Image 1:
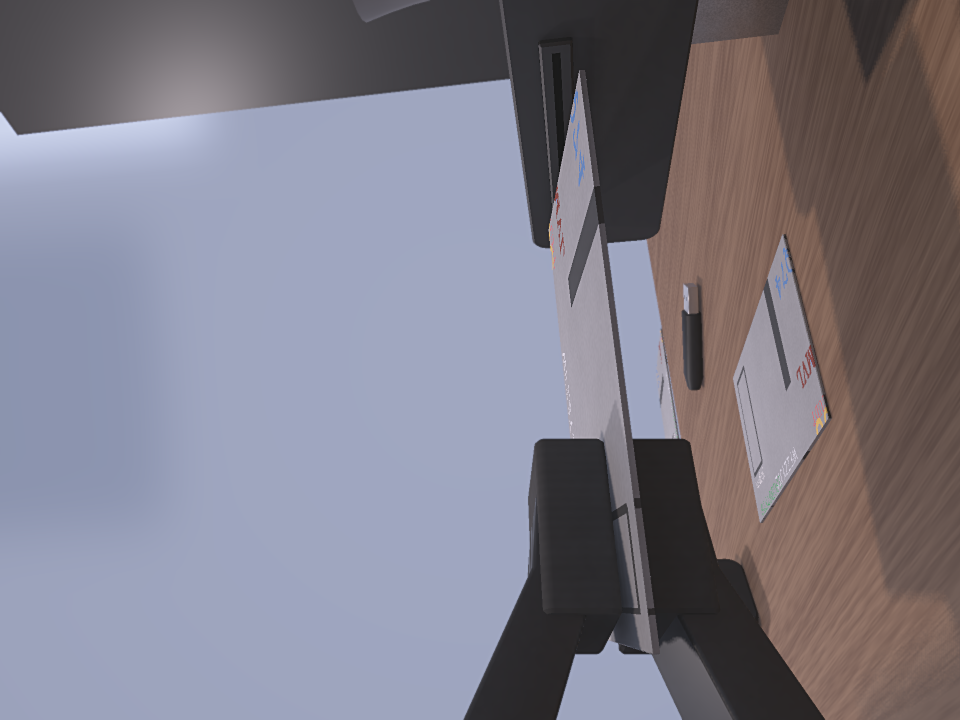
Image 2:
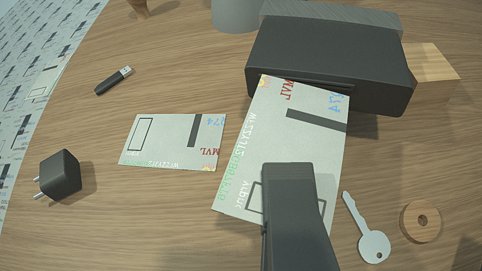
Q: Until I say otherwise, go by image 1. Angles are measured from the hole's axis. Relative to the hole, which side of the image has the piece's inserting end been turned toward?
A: Left

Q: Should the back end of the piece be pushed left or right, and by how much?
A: Left, 1.8°

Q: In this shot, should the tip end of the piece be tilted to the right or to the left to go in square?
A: It should be tilted to the right.

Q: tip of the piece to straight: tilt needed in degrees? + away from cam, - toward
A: +3.7°

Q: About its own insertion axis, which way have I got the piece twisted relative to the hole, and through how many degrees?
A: Clockwise, through 7.6 degrees.

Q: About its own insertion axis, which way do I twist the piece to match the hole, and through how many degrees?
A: Counterclockwise, through 7.6 degrees.

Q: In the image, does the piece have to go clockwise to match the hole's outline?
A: No.
